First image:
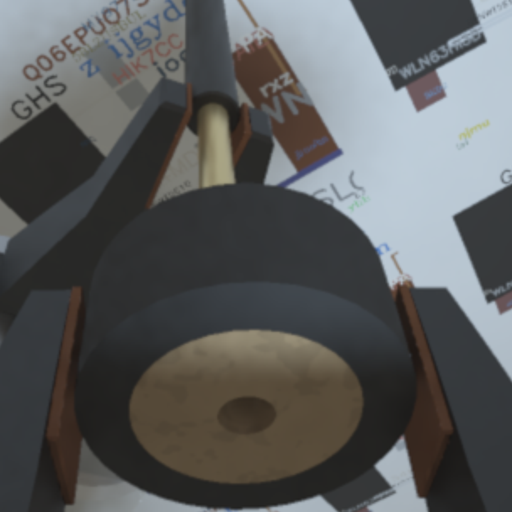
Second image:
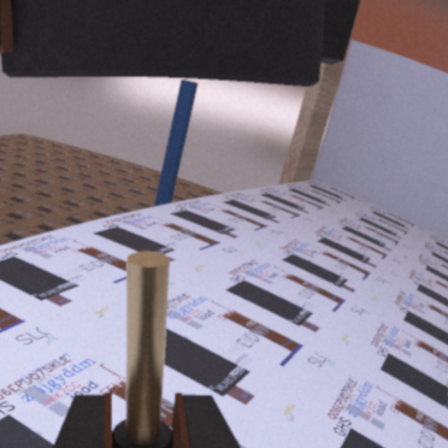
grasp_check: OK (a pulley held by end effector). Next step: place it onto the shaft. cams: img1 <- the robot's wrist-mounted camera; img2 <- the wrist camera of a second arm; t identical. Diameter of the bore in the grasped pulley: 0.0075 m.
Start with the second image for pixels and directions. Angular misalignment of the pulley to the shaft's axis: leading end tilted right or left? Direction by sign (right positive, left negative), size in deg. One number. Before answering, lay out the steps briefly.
Leading end at (160, 70)
10 mm back along its center line: (161, 4)
If it were straight, that would be at (161, 5)
The difference has a component of 0.3 px left
At about 7.34 px/mm, that's 0.3 / 7.34 = 0.0 mm
Its tail end leans asin(0.0 / 10) = 0° that way
Answer: 0
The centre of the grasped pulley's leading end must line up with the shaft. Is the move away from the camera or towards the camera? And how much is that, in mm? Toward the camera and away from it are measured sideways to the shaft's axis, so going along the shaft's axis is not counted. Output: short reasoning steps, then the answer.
The second image: leading end at (160, 70), shaft at (148, 258)
The first image: leading end at (239, 307), shaft at (218, 206)
Let g be the gap along the axis, d the offset away from the second image's camera, and s the offset to the right in the second image
s ≈ 1.2 mm
In the second image it looks 28.1 mm out along the axis: 0.93 g + 0.38 d = 28.1
In the first image it looks 15.0 mm out along the axis: 0.55 g - 0.73 d + 0.41 s = 15.0
Solving: g = 29.3 mm, d = 2.2 mm
Answer: towards, 2.2 mm
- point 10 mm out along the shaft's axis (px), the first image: (220, 238)
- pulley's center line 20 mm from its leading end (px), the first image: (246, 410)
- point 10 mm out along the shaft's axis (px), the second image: (149, 198)
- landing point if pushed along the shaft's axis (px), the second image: (156, 254)
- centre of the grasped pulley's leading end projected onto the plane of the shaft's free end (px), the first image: (230, 199)
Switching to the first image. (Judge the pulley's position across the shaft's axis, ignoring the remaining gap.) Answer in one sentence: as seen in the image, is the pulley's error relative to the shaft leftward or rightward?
Its error is rightward.
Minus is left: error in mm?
2.2 mm
